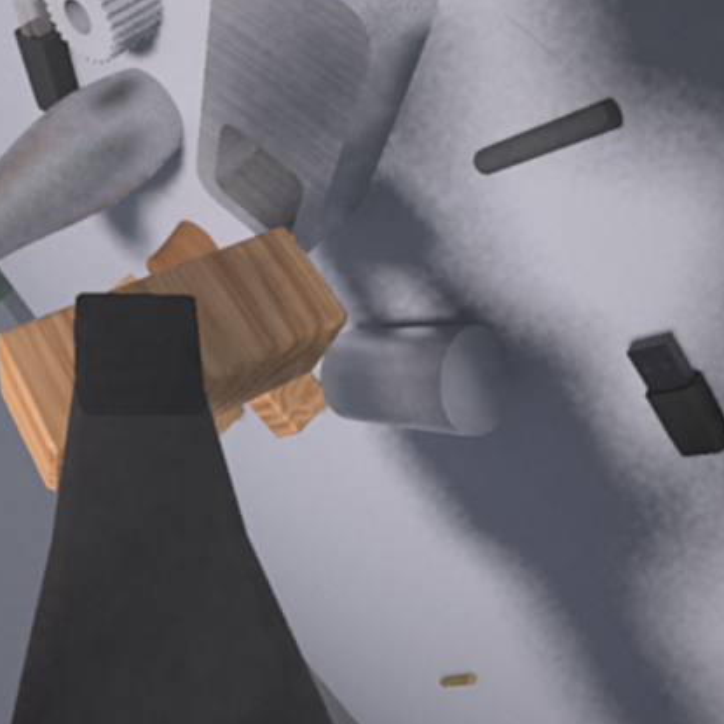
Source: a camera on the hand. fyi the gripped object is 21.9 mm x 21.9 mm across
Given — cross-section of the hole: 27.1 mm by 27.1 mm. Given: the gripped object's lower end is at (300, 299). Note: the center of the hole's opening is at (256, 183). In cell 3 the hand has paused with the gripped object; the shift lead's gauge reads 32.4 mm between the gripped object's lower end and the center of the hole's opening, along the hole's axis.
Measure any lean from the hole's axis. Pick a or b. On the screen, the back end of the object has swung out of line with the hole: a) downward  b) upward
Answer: b
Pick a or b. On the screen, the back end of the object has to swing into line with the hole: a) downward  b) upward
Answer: a
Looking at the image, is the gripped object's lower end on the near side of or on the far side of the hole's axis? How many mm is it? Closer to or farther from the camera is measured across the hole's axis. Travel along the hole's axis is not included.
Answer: 37.1 mm to the near side
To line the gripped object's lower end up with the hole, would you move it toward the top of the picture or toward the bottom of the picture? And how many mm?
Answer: 25.0 mm up
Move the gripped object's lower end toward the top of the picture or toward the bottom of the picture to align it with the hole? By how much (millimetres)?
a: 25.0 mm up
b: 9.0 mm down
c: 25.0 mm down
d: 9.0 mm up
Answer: a
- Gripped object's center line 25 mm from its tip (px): (185, 348)
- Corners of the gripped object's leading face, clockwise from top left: (286, 227), (349, 315), (311, 367), (258, 286)
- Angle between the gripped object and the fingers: 65°
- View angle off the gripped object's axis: 59°
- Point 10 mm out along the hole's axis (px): (229, 204)
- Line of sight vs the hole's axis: 58°
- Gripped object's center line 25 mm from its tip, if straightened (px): (206, 386)
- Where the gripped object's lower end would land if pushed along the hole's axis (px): (398, 206)
